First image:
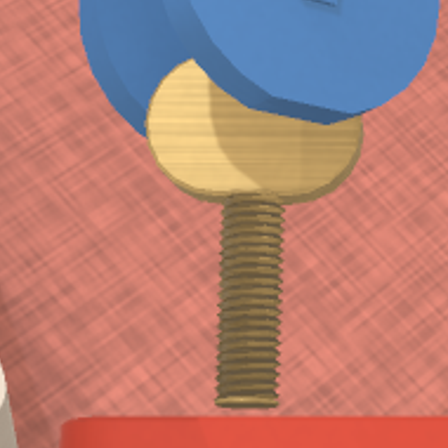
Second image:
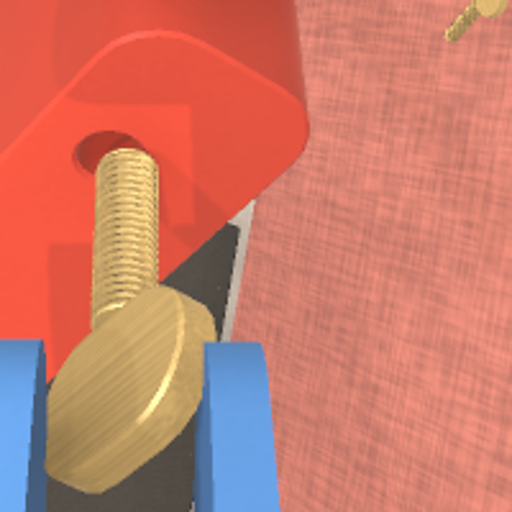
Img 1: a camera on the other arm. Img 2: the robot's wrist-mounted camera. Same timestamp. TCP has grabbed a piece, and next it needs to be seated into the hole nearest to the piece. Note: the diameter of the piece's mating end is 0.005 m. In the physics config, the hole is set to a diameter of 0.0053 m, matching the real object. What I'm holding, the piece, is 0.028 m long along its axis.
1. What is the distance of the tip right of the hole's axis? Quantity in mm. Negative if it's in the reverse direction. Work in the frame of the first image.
-0.9
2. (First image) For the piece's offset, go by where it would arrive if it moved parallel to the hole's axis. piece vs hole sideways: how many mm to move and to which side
0.9 mm, right
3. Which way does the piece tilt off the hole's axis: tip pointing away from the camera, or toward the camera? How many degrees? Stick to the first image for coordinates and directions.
0 degrees
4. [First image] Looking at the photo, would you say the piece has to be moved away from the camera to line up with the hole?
No
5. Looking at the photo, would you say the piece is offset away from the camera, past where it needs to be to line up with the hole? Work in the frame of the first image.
Yes
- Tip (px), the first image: (246, 406)
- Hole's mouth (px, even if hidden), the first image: (258, 424)
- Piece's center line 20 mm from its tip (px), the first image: (255, 149)
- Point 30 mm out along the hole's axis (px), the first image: (270, 41)
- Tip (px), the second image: (127, 169)
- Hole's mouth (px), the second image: (109, 158)
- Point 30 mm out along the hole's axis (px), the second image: (99, 473)
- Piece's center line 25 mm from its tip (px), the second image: (122, 427)
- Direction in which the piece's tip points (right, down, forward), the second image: [-0.02, -0.68, 0.73]
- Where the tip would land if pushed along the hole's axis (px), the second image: (127, 156)
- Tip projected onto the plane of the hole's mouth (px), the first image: (245, 425)
